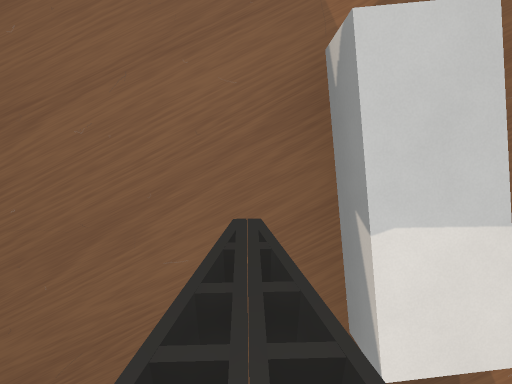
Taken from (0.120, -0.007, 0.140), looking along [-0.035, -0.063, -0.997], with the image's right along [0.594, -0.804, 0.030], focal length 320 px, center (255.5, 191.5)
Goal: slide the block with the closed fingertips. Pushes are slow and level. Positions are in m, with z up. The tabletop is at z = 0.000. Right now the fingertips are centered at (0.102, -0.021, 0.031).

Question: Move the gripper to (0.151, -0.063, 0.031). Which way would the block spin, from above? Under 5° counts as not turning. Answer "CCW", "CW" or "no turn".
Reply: no turn

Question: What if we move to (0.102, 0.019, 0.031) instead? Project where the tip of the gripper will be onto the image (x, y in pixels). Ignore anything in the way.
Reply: (151, 169)

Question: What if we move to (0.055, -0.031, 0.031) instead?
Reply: (191, 360)

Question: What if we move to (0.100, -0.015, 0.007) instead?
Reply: (233, 221)
